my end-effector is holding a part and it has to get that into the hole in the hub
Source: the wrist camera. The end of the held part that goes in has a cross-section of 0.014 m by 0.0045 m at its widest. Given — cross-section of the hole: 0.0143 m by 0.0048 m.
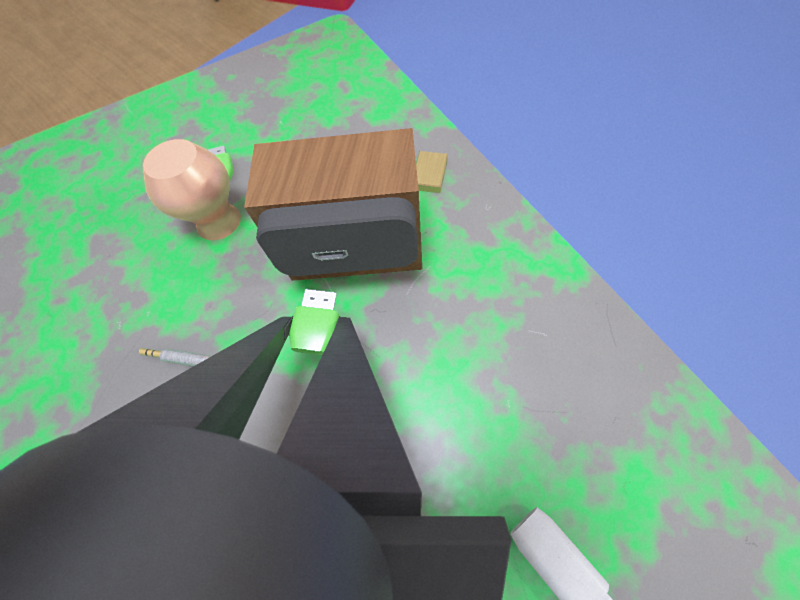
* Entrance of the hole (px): (330, 255)
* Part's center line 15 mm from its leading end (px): (315, 323)
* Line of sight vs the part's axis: 67 deg
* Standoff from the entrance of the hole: 1.65 cm
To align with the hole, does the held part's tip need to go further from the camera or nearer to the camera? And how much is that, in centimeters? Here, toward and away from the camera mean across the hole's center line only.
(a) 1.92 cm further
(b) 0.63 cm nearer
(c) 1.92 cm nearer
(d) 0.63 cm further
b
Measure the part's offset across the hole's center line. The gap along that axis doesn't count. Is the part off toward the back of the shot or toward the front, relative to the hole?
Toward the back
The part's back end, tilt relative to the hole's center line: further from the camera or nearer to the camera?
Further
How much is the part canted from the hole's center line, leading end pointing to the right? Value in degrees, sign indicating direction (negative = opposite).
9
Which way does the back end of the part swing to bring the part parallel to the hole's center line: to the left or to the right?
Right
